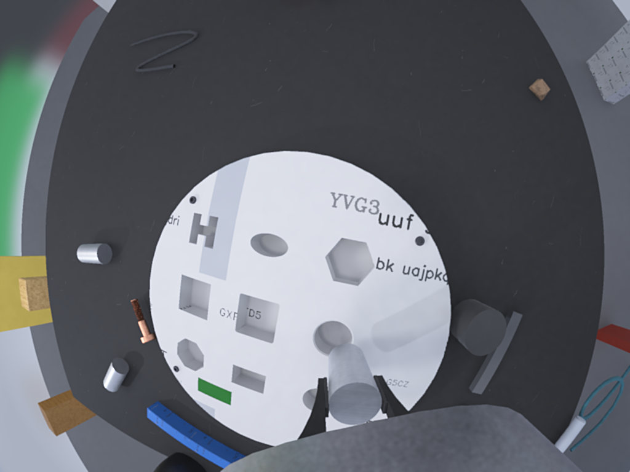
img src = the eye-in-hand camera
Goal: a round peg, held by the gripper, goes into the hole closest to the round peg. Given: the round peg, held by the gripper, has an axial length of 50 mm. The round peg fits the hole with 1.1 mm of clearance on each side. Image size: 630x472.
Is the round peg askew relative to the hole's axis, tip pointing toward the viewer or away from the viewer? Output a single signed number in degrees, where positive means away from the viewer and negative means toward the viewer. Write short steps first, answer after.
Tip at (346, 360)
30 mm back along its center line: (351, 383)
If it were straight, that would be at (342, 387)
The difference has a component of 5.1 px toward the viewer
At about 1.77 px/mm, that's 5.1 / 1.77 = 2.9 mm
Its tail end leans asin(2.9 / 30) = 6° that way, so its tip points away from the viewer
=> 6
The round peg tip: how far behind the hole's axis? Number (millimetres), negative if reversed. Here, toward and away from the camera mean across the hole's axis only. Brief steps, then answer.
Tip at (346, 360), hole at (333, 339)
Gap along the axis ≈ 10.3 mm
Pushed straight in, it lands at (347, 352)
Its miss has a component of 10.8 px away from the viewer
Scale that way ≈ 1.49 px/mm
Offset = 10.8 / 1.49 = 7.2 mm
=> 7.2
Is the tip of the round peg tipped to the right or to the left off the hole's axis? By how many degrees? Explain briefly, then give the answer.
Tip at (346, 360)
30 mm back along its center line: (351, 383)
If it were straight, that would be at (342, 387)
The difference has a component of 7.7 px to the right
At about 2.17 px/mm, that's 7.7 / 2.17 = 3.5 mm
Its tail end leans asin(3.5 / 30) = 7° that way, so its tip points to the left
=> left, 7 degrees
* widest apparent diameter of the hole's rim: 38 px
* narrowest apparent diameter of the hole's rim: 34 px
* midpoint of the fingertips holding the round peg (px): (350, 381)
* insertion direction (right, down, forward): [0.18, 0.04, 0.98]
